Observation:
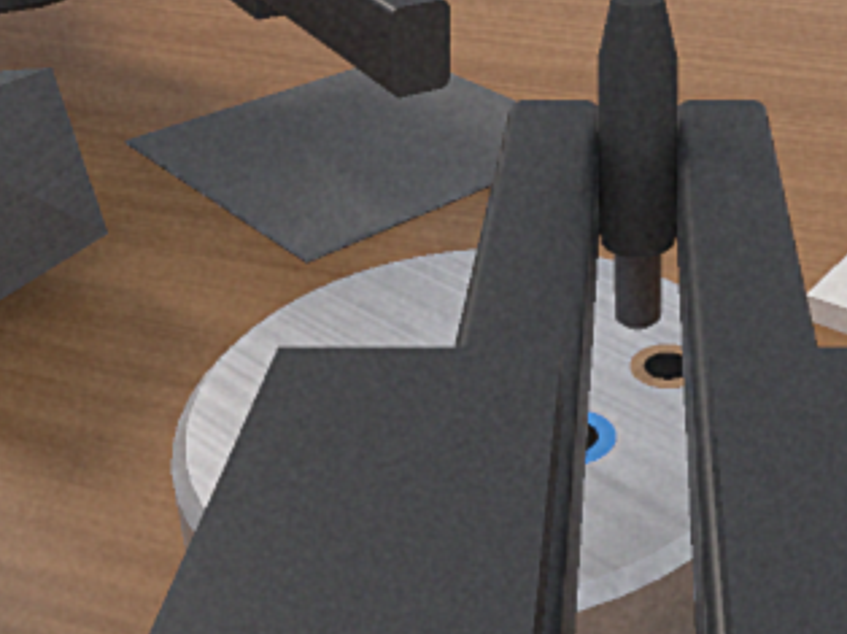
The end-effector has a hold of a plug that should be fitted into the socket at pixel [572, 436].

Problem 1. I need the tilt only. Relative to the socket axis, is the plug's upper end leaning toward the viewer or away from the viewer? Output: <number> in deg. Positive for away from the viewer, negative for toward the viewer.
0

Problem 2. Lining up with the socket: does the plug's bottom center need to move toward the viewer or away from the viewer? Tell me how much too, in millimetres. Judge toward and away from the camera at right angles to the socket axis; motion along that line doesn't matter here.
3 mm toward

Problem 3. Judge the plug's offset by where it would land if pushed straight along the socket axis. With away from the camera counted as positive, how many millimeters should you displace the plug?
-3 mm
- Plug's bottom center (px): (638, 320)
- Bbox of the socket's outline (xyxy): [546, 420, 598, 453]
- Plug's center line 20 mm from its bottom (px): (637, 167)
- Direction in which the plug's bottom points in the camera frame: [0.00, 0.92, 0.39]
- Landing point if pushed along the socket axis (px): (638, 421)
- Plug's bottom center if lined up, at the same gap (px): (569, 335)
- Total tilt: 0 degrees
